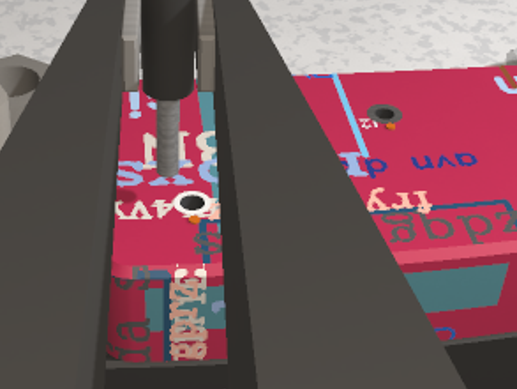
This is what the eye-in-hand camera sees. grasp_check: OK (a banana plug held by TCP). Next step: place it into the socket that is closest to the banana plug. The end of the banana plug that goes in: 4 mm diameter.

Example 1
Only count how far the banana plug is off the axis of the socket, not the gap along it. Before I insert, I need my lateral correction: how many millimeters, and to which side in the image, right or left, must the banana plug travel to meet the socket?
4.5 mm, right
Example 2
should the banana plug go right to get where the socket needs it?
yes
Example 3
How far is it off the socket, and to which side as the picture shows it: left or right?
4.5 mm to the left
